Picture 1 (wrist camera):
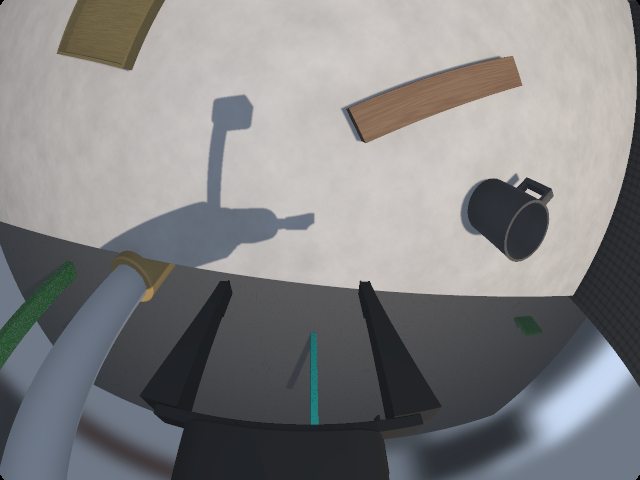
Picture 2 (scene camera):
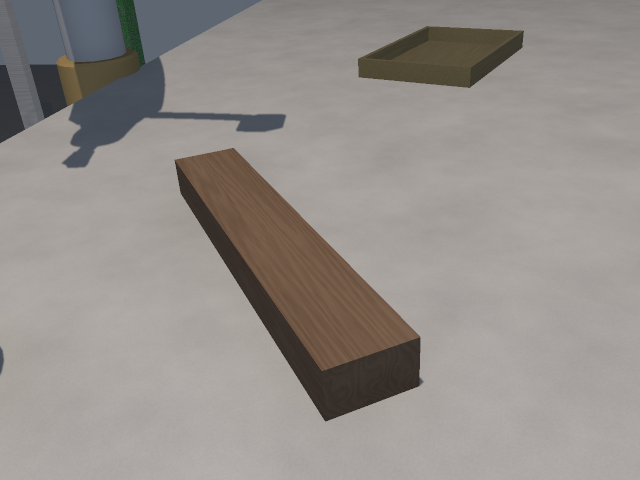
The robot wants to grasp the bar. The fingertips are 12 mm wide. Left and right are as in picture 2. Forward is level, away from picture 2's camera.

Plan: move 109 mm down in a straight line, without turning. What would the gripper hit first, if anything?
Nothing
